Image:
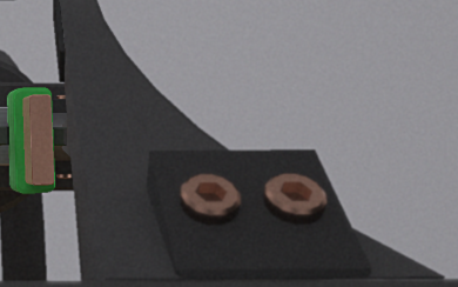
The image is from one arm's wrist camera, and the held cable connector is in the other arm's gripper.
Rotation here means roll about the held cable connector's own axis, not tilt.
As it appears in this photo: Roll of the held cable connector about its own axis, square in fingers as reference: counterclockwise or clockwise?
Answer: Counterclockwise
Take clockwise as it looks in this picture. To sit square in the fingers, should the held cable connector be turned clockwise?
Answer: Yes
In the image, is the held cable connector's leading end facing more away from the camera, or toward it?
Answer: Toward
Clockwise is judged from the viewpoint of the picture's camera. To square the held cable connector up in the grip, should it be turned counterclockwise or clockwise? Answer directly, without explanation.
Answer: Clockwise
